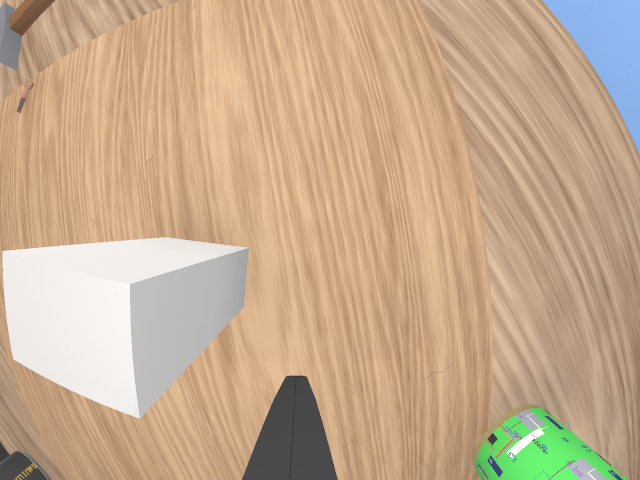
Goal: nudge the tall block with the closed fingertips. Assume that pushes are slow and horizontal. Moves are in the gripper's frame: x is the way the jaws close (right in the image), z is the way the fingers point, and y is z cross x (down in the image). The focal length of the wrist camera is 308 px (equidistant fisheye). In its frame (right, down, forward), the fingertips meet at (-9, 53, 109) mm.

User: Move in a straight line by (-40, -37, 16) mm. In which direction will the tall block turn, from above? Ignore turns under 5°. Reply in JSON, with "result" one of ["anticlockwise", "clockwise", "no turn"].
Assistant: {"result": "anticlockwise"}

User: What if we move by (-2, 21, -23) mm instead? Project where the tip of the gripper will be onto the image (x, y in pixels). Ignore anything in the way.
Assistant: (291, 457)

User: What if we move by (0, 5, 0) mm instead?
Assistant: (297, 387)

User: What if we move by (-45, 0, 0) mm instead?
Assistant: (187, 374)
